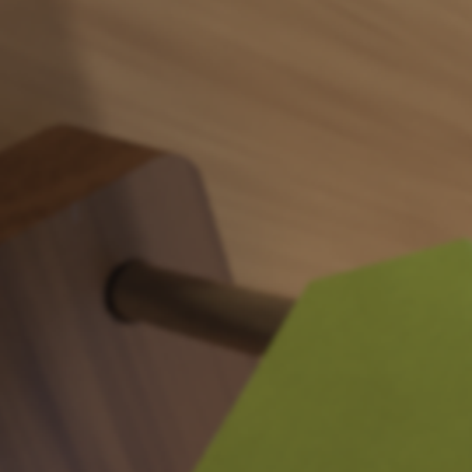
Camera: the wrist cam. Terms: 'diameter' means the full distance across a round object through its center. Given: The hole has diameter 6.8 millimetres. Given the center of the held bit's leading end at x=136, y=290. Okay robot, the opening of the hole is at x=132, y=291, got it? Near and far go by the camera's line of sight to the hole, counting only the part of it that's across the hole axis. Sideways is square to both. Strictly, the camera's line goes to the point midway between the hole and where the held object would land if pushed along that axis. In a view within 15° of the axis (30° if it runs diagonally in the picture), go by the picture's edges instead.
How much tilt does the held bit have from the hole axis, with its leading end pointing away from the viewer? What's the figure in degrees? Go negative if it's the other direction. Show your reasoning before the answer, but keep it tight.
If it were straight, the held bit would be seen about 41° from end-on
It's seen about 34° from end-on
Its tail end leans 41 - 34 = 7° toward the viewer, so its leading end points away from the viewer
Final answer: 7
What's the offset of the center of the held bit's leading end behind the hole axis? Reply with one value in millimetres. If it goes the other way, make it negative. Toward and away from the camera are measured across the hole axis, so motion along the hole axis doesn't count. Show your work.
Leading end at x=136, y=290, hole at x=132, y=291
Gap along the axis ≈ 1.6 mm
Pushed straight in, it lands at x=126, y=286
Its miss has a component of 7.2 px toward the viewer
Scale that way ≈ 7.85 px/mm
Offset = 7.2 / 7.85 = 0.9 mm
Final answer: -0.9
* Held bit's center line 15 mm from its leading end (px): x=229, y=316
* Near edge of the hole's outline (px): x=107, y=281
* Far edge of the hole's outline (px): x=156, y=300
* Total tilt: 8 degrees
